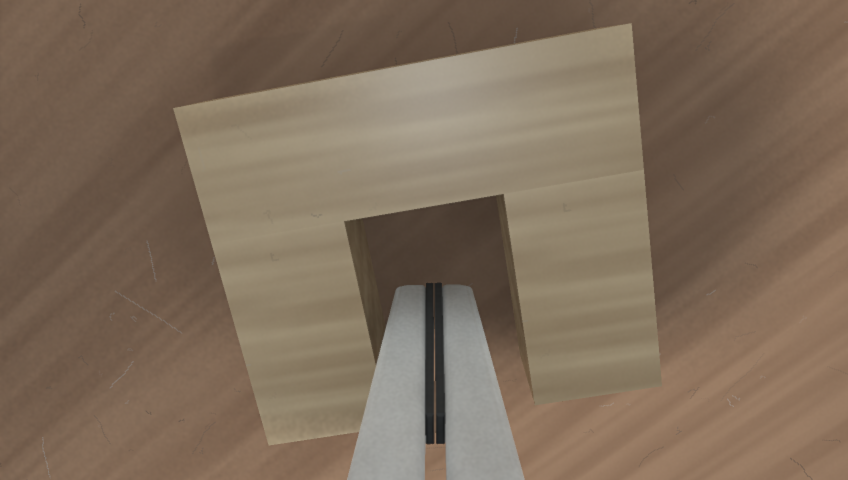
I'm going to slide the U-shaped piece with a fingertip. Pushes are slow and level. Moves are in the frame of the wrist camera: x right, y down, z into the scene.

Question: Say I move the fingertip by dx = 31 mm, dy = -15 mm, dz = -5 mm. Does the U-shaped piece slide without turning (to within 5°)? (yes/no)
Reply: no
